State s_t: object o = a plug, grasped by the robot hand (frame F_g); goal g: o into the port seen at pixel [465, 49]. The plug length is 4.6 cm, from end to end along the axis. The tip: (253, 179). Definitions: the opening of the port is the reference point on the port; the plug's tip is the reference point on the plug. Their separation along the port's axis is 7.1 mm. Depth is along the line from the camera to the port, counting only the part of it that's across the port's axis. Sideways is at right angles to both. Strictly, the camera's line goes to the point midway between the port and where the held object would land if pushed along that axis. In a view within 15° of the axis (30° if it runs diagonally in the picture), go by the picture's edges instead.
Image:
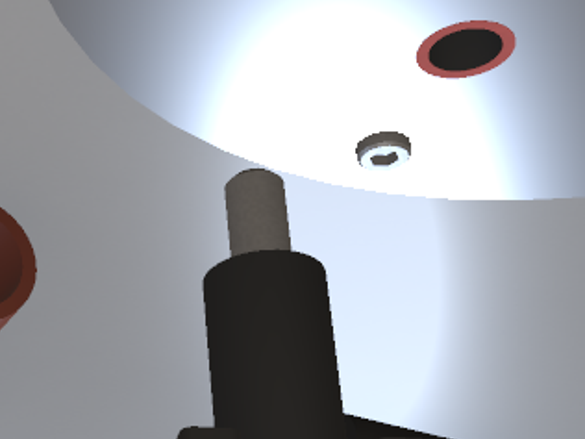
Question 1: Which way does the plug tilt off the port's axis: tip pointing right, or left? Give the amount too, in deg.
1° left
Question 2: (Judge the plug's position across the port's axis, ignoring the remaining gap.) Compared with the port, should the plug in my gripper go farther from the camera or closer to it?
It should go closer to the camera.
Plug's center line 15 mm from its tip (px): (267, 317)
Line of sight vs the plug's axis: 58°
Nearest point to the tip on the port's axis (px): (475, 115)
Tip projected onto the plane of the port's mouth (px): (248, 117)
